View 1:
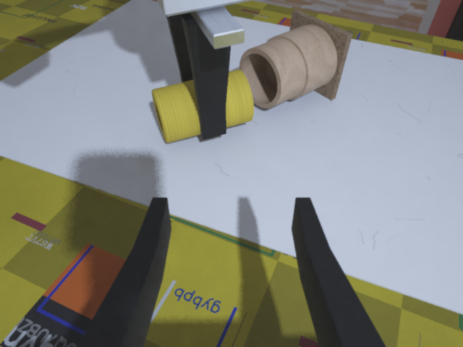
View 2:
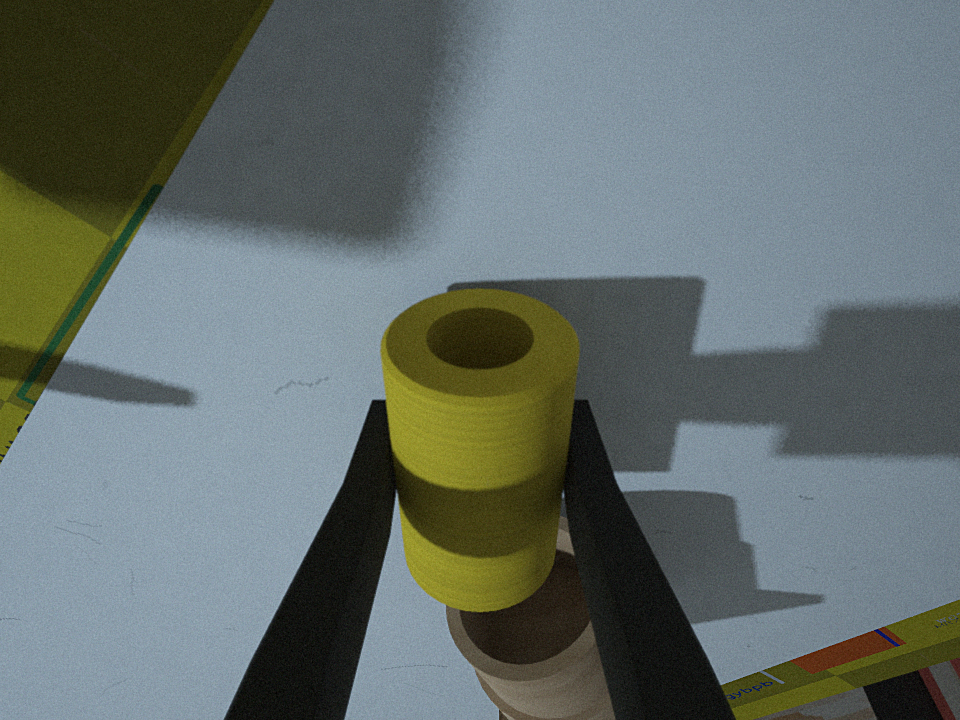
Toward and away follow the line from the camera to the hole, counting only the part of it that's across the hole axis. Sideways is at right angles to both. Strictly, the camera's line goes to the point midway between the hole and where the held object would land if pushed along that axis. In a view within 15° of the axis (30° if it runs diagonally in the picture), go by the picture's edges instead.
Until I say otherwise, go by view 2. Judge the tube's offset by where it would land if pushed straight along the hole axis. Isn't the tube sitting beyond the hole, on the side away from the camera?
Yes
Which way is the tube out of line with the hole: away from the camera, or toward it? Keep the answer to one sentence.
It is out of line away from the camera.
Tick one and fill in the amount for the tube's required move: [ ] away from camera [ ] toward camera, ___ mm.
Toward camera, 5.2 mm
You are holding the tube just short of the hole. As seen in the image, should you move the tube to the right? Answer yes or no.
Yes
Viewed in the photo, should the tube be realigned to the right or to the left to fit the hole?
Right
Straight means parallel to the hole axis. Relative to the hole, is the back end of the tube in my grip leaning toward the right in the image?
Yes
